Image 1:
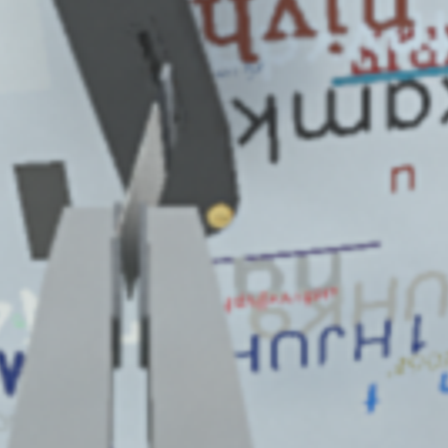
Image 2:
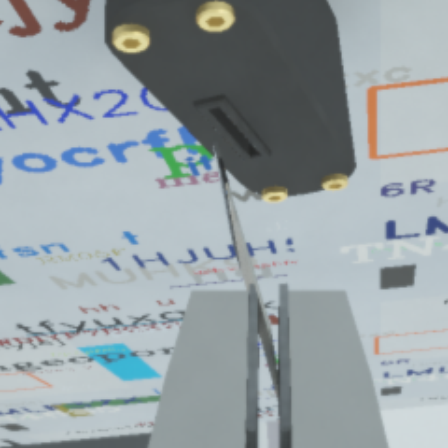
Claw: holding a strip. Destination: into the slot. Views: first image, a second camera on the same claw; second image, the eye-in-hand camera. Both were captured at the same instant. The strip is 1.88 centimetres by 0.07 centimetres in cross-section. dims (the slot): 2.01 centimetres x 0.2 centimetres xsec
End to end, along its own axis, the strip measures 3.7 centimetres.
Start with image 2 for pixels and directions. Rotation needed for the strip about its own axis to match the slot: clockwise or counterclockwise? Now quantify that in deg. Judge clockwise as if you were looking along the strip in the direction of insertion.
Counterclockwise, 17 deg
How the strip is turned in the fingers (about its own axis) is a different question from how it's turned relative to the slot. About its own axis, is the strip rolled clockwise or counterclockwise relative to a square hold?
Counterclockwise
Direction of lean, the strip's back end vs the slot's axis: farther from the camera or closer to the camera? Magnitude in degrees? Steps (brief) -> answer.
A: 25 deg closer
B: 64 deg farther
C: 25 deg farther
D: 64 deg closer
If it were straight, the strip would be seen about 67° from end-on
It's seen about 42° from end-on
Its back end leans 67 - 42 = 25° closer to the camera, so its tip points farther from the camera
Answer: A
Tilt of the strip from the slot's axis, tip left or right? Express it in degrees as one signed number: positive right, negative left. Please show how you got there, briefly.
Tip at [222, 185]
30 mm back along its center line: [263, 329]
If it were straight, that would be at [232, 374]
The difference has a component of 33.5 px right
At about 7.08 px/mm, that's 33.5 / 7.08 = 4.7 mm
Its back end leans asin(4.7 / 30) = 9° that way, so its tip points left
Answer: -9
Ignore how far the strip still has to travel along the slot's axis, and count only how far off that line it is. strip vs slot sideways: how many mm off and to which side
2.6 mm, left
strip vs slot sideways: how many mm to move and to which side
2.6 mm, right
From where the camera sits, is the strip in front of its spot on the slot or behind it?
in front
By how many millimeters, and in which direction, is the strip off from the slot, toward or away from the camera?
1.1 mm toward the camera
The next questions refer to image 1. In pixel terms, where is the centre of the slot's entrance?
[159, 79]
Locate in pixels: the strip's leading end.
[170, 102]
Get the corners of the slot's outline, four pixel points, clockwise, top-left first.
[138, 33], [147, 30], [179, 122], [169, 125]
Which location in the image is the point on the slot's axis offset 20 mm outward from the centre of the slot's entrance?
[154, 115]
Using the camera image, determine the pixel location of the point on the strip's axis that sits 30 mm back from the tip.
[134, 232]
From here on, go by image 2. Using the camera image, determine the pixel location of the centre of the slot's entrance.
[235, 134]
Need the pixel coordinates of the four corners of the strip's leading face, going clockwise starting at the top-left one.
[212, 142], [216, 141], [232, 225], [227, 226]
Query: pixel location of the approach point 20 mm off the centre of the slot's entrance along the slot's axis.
[242, 246]
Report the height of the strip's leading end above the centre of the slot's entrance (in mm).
9.8 mm
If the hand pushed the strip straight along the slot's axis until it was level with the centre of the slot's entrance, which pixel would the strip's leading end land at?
[219, 132]
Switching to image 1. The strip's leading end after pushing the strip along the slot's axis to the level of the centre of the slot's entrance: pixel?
[171, 85]
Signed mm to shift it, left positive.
2.6 mm
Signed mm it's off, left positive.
-2.6 mm
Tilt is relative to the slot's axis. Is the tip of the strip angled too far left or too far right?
Too far right
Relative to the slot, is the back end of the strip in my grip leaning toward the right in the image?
No
